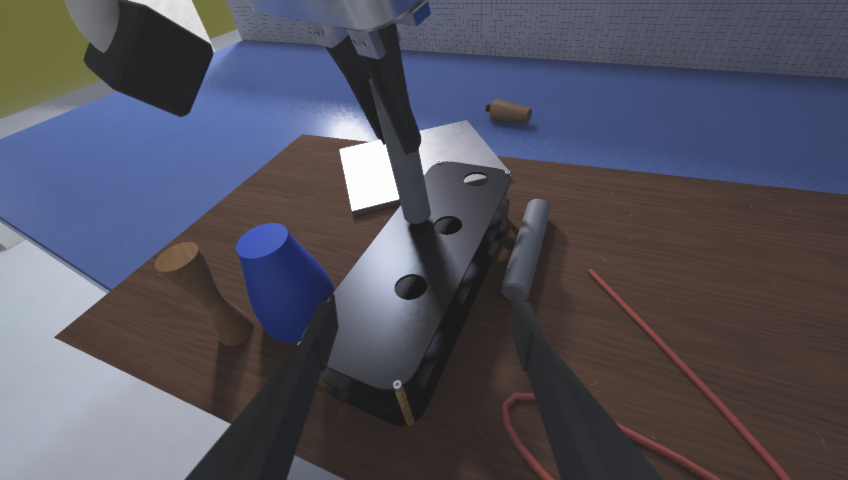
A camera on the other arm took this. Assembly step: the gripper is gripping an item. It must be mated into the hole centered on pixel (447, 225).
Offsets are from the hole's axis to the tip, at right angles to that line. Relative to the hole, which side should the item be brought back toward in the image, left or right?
Right
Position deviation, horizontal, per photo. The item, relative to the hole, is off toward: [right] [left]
Left
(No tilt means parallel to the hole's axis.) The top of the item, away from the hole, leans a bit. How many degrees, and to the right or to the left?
3° to the left
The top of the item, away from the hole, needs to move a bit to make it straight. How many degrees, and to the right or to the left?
3° to the right
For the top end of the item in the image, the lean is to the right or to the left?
left
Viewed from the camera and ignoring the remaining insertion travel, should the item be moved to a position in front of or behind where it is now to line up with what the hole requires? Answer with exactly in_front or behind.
in_front
